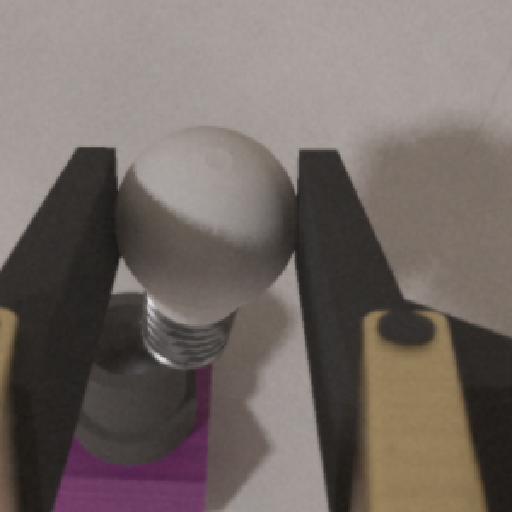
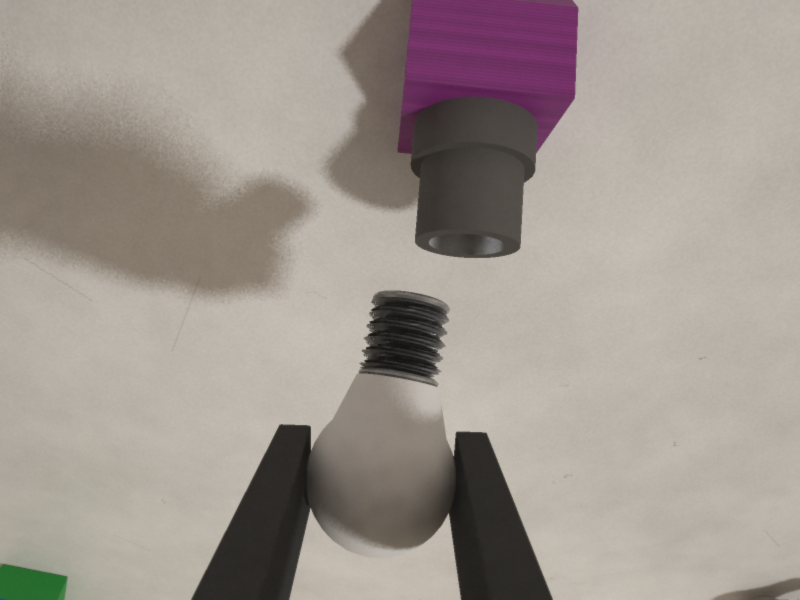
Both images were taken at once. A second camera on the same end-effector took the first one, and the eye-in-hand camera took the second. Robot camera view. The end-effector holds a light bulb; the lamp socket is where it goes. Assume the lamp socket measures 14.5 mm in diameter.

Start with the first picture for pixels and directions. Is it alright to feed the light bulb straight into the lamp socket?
No. Swing the light bulb's tail end 5° left and 4° to the far side, pivoting on its leading end. Move the light bulb 0.0091 m left and 0.0075 m to the far side. Then slide it straight in.
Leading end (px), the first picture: (185, 331)
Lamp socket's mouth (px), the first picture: (128, 338)
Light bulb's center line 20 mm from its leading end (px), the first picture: (199, 259)
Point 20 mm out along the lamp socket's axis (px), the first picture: (123, 266)
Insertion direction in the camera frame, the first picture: [-0.06, 0.64, 0.76]
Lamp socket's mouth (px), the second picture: (467, 245)
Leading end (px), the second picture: (411, 301)
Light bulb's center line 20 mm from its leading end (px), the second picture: (391, 418)
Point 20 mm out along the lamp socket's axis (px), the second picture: (459, 351)
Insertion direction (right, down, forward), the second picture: [0.08, -0.98, 0.16]
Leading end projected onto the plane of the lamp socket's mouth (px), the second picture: (417, 230)
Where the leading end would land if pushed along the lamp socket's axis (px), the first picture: (184, 374)
